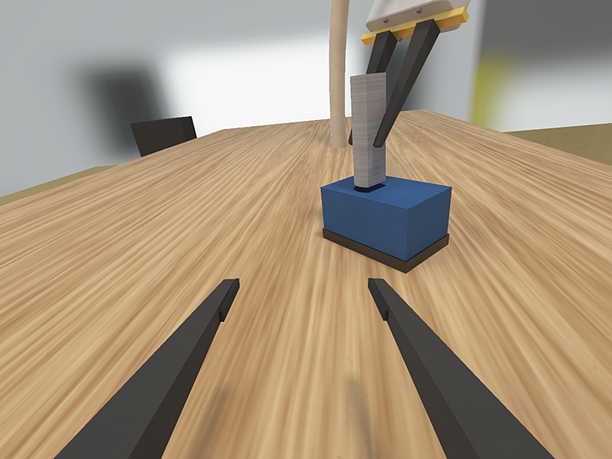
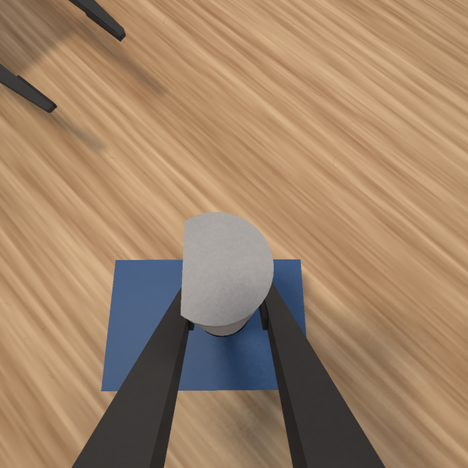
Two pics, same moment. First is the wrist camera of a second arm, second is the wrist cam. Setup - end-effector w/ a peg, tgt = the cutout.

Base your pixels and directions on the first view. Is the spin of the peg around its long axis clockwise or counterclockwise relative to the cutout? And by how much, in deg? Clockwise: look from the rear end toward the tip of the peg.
0.0°

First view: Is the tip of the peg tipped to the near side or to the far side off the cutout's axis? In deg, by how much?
0.0°
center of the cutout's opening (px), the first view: [370, 187]
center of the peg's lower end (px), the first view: [370, 182]
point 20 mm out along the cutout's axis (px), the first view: [369, 167]
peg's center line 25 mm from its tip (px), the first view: [369, 156]
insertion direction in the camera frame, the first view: [0.10, 0.90, 0.42]
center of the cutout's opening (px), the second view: [222, 306]
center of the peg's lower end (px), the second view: [222, 305]
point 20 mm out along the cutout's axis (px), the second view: [221, 302]
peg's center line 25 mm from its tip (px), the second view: [221, 299]
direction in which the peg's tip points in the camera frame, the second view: [-0.01, 0.33, 0.94]
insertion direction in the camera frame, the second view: [-0.01, 0.33, 0.94]
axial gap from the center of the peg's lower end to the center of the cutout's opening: 5.2 mm
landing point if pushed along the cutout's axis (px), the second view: [222, 306]
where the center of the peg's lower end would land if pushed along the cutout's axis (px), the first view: [370, 187]
